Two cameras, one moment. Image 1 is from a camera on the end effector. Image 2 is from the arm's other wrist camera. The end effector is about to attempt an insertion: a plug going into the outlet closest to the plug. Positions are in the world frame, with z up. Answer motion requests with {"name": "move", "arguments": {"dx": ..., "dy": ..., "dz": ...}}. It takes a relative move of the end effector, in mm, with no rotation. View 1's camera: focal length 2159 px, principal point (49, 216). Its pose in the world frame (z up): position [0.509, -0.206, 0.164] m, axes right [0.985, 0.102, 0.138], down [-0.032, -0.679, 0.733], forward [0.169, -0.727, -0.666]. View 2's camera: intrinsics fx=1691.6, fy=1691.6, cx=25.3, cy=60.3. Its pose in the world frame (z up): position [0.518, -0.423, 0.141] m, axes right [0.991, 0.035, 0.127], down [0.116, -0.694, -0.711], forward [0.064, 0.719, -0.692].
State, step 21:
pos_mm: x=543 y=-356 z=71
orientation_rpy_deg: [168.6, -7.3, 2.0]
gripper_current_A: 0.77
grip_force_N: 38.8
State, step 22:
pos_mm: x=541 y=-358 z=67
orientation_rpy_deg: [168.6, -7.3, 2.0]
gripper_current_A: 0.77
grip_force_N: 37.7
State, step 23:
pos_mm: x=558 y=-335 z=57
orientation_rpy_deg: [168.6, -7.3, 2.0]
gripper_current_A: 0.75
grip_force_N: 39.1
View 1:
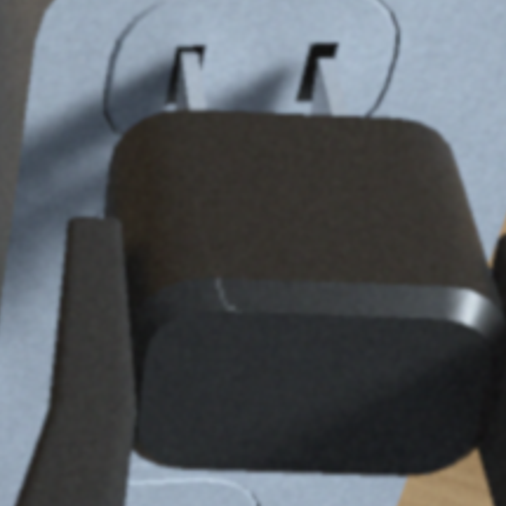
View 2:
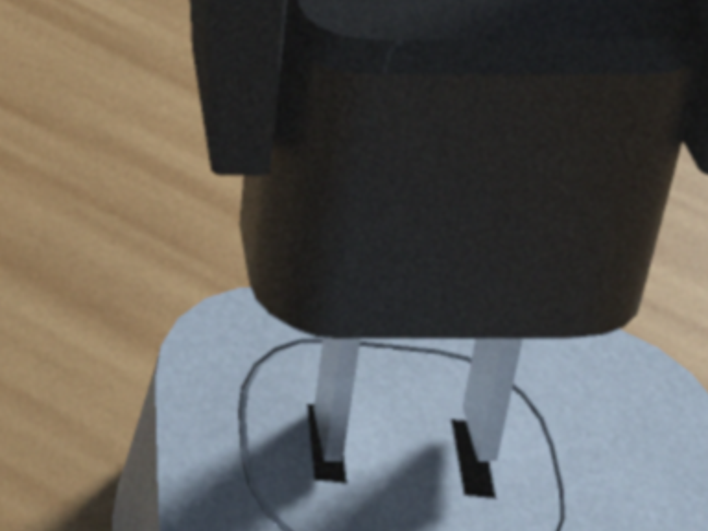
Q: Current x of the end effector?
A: 558
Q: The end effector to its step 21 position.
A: {"name": "move", "arguments": {"dx": -15, "dy": -21, "dz": 14}}
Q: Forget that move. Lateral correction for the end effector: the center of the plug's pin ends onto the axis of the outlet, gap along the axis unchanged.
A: {"name": "move", "arguments": {"dx": 0, "dy": 0, "dz": 0}}
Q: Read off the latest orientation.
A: [168.6, -7.3, 2.0]
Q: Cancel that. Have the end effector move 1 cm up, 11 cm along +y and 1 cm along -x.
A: {"name": "move", "arguments": {"dx": -10, "dy": 110, "dz": 10}}
